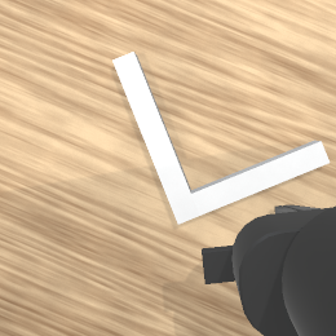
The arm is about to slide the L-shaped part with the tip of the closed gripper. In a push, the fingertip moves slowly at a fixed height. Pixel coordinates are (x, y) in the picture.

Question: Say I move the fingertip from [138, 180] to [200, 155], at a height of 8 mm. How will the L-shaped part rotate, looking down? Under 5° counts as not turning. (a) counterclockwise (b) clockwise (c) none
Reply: c
